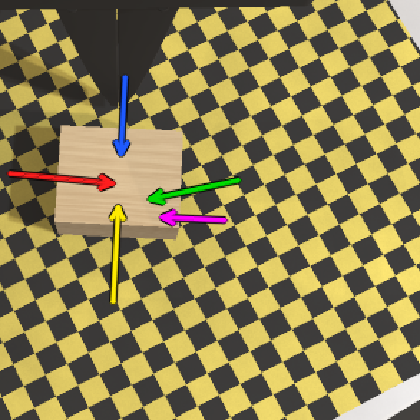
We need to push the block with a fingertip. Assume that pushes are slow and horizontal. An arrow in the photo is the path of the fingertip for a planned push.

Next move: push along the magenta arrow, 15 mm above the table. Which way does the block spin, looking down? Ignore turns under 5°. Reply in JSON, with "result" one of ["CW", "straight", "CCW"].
{"result": "CW"}
